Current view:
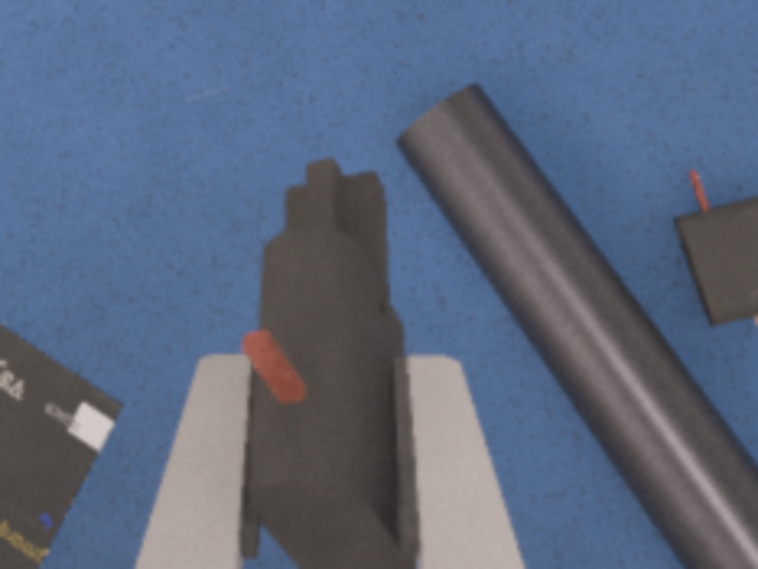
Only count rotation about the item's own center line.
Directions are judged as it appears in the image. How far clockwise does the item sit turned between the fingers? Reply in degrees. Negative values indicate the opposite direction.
-19

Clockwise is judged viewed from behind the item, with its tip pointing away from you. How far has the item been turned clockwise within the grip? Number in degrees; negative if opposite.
-19

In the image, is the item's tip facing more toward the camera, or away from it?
away

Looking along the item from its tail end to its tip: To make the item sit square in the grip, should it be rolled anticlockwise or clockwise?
clockwise

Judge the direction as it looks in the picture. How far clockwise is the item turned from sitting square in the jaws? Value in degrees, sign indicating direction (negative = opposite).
-19
